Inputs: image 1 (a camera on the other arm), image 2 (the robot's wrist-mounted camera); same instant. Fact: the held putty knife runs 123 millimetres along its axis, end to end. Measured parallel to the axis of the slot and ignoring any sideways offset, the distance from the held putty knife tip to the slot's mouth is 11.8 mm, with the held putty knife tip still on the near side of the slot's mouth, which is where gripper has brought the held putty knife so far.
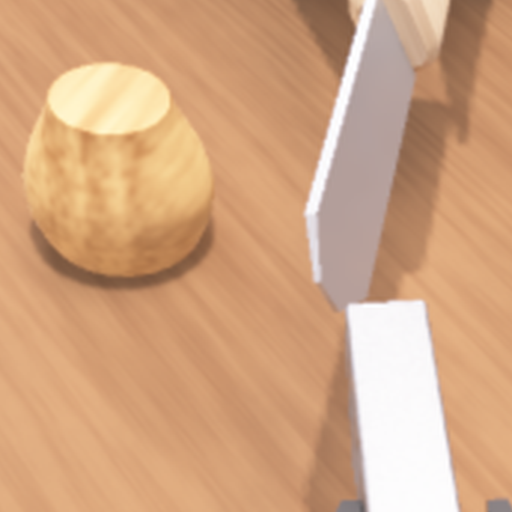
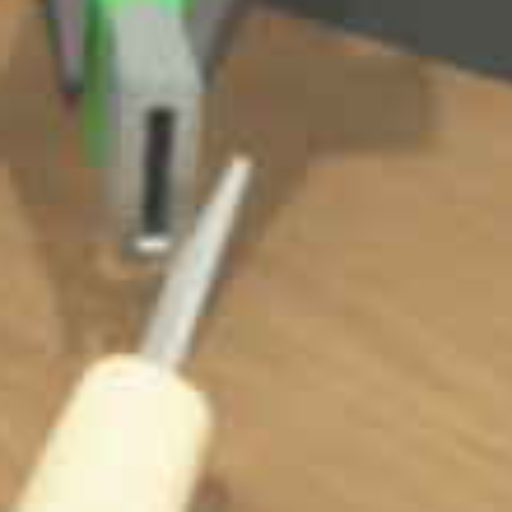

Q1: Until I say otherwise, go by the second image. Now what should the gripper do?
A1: Tilt the held putty knife's rear end 13° right and 4° farther from the camera, pivoting on its tip. Twist it 24° counterclockwise, as seen from its rear end. Move the held putty knife 7.3 mm left. Then push it straight in.
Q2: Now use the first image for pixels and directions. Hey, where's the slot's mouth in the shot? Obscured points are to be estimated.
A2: [385, 369]
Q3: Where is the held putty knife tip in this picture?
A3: [327, 297]
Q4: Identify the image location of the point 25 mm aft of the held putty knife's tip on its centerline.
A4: [356, 180]
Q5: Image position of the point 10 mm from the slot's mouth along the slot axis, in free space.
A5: [378, 315]
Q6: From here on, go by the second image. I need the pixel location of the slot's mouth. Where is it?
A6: [157, 177]
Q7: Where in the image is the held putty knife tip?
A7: [219, 194]
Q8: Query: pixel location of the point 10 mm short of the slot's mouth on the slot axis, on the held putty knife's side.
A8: [162, 206]
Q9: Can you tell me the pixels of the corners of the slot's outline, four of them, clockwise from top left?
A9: [147, 108], [174, 108], [165, 243], [140, 243]
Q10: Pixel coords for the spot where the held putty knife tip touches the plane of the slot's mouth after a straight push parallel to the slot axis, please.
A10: [209, 161]
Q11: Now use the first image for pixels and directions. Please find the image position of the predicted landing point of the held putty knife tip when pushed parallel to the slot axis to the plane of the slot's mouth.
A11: [333, 361]
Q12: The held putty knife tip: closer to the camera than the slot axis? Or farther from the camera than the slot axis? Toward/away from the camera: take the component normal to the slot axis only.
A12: closer
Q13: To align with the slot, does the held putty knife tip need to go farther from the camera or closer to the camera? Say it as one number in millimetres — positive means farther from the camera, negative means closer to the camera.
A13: 2.7
